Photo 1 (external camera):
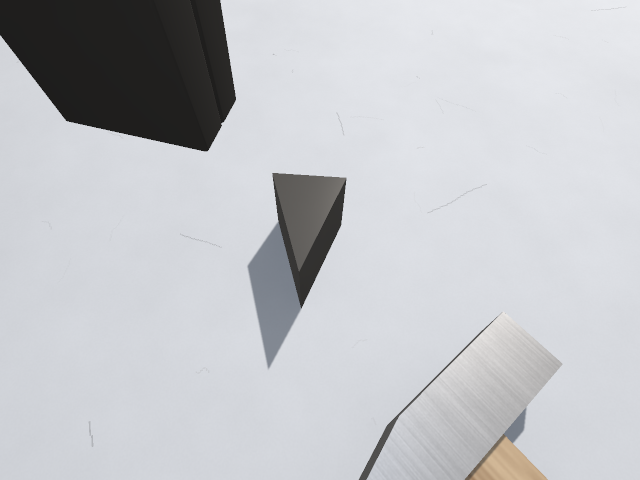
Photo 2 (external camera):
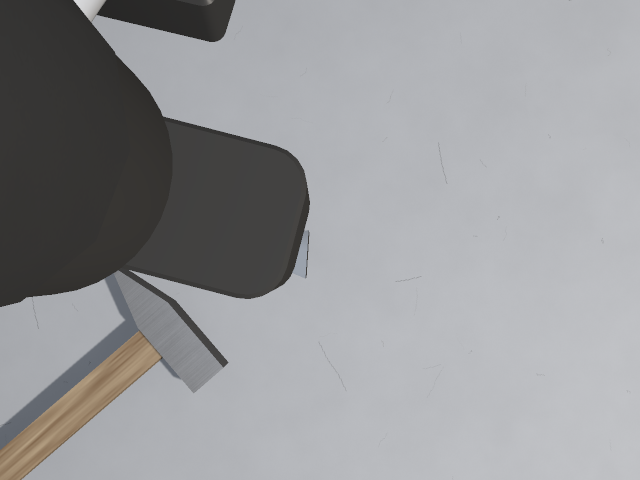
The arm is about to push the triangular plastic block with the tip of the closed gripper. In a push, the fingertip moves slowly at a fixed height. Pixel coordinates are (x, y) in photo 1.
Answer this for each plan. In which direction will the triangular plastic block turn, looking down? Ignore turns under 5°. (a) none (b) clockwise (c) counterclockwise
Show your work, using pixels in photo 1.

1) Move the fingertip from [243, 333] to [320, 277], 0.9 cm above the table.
Center of mass: [306, 229]
Looking along the push, its line passes 1.9 cm right of the center of mass.
Pushing on the right turns it counterclockwise.
Answer: c
